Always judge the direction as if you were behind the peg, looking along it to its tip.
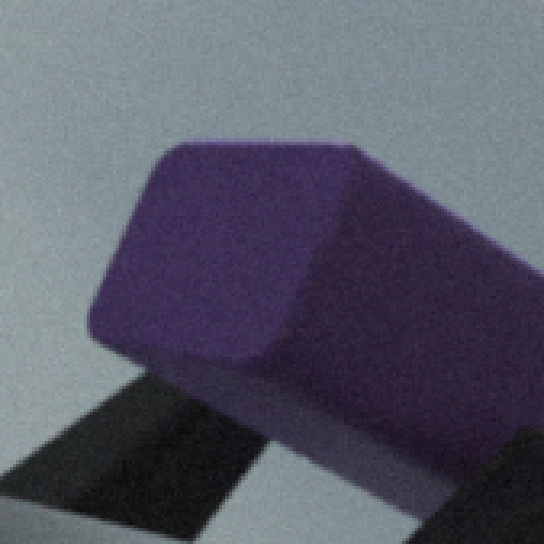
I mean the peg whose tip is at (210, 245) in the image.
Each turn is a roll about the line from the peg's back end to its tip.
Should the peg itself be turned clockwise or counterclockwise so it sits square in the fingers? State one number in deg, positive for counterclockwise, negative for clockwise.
27
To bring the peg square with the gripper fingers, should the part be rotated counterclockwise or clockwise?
Counterclockwise
